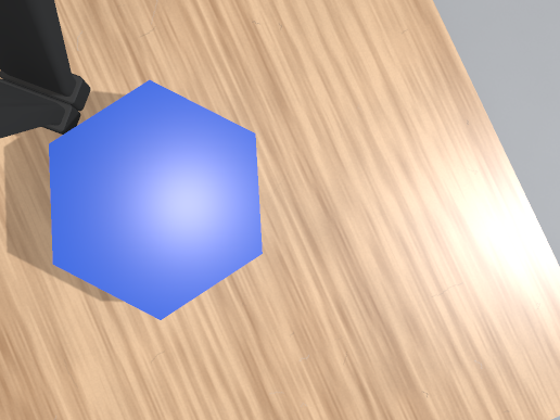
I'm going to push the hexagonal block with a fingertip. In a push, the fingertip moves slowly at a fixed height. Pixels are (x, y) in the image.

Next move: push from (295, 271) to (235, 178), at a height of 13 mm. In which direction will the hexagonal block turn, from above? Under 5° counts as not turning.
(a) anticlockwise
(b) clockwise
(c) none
a
